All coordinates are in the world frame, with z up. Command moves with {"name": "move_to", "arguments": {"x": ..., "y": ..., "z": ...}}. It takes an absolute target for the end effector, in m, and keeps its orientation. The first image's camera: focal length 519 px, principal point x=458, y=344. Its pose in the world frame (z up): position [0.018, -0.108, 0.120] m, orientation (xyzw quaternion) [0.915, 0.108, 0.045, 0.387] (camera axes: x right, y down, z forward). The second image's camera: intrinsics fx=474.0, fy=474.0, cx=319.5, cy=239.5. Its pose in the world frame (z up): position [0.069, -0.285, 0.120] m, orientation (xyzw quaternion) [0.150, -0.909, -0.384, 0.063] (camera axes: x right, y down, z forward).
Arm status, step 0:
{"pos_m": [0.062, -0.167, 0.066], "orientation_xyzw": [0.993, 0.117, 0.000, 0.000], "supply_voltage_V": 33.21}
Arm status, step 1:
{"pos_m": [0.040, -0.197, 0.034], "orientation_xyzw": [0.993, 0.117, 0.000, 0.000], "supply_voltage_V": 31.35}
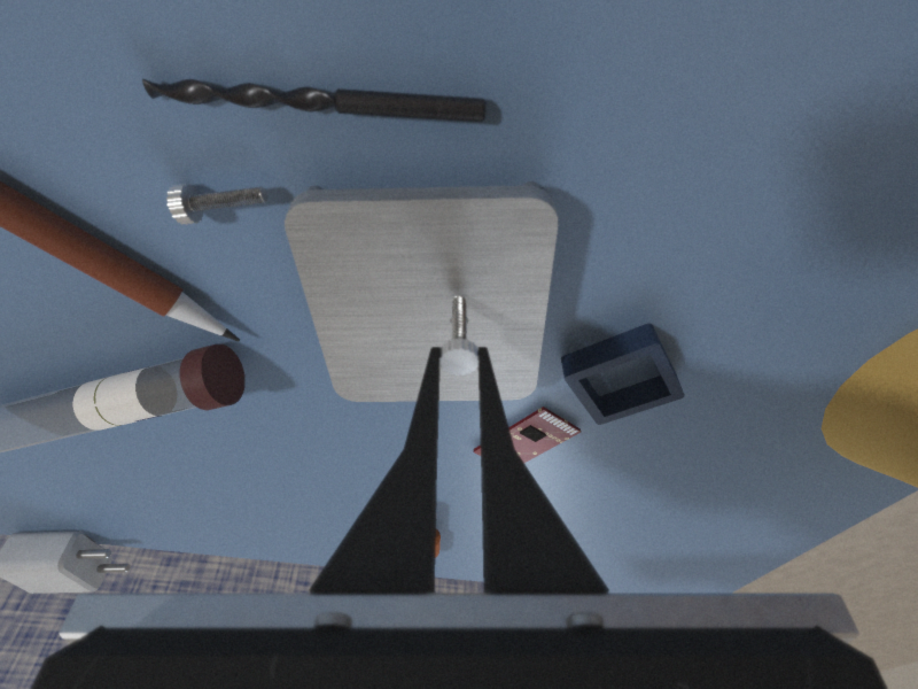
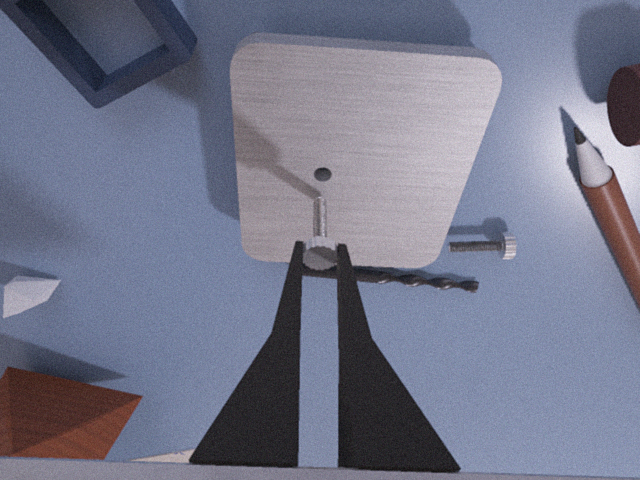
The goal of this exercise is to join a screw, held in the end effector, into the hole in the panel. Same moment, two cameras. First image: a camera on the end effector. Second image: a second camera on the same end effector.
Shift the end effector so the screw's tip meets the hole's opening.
{"name": "move_to", "arguments": {"x": 0.042, "y": -0.206, "z": 0.032}}
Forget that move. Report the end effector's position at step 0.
[0.062, -0.167, 0.066]
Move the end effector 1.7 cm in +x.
{"name": "move_to", "arguments": {"x": 0.057, "y": -0.197, "z": 0.034}}
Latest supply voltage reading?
31.35 V
